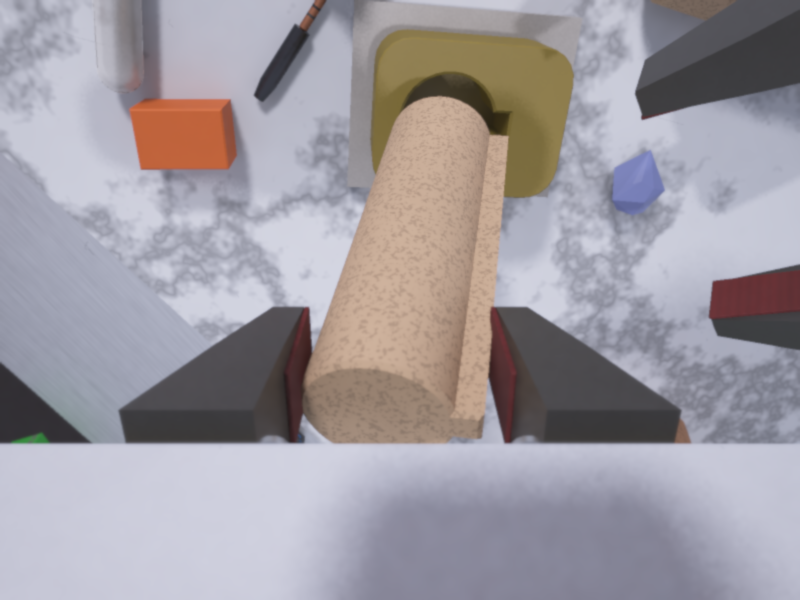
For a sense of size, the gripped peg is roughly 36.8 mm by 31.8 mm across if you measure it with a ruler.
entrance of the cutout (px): (448, 123)
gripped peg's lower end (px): (440, 142)
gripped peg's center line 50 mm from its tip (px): (417, 239)
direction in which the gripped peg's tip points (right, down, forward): [0.17, -0.68, 0.71]
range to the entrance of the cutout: 22.8 cm
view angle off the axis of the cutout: 15 degrees
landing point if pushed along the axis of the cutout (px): (432, 126)

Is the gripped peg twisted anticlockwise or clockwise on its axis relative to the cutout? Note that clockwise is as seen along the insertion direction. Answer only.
anticlockwise

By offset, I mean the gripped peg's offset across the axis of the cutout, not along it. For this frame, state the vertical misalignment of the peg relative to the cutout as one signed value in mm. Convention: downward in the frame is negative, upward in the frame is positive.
-0.7 mm

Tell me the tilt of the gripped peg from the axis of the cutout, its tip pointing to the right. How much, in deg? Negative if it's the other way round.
13

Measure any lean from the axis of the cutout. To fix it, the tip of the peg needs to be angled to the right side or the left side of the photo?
It needs to be angled to the left side.

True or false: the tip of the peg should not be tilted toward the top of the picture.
True

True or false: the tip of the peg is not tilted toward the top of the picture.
False
